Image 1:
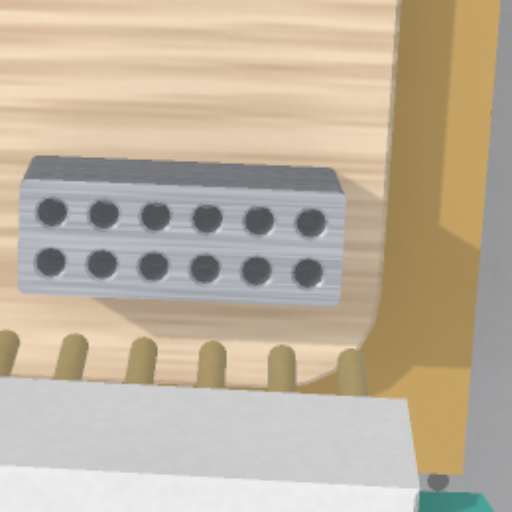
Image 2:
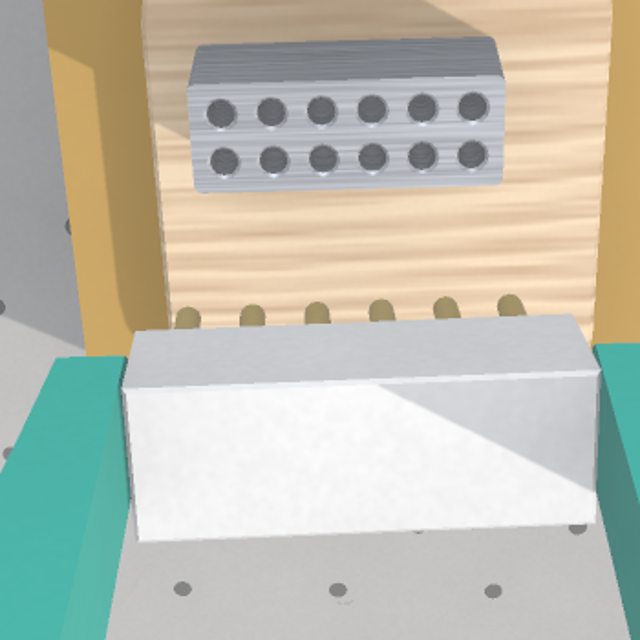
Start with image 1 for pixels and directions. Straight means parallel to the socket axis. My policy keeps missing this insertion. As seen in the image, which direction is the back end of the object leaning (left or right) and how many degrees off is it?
Left, 2 degrees
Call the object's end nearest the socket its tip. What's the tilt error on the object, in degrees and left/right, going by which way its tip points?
2° right
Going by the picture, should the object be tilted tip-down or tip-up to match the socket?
tip-down
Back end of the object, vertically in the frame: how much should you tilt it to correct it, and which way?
9°, up
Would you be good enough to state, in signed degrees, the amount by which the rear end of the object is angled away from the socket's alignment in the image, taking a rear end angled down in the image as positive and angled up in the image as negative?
+9°
